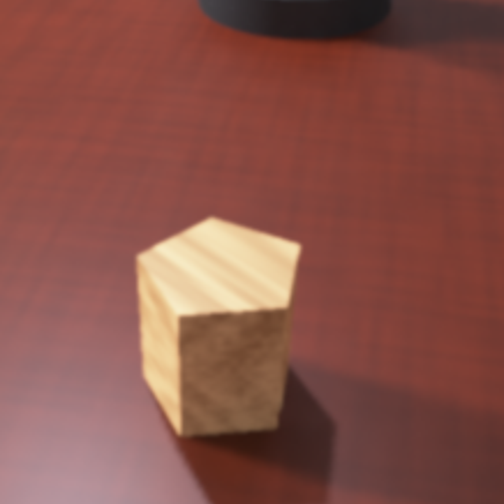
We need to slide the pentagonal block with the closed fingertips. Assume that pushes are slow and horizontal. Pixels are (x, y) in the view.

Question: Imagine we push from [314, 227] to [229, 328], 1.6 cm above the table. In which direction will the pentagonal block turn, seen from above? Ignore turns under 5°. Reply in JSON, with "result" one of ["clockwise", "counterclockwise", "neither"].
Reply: {"result": "neither"}
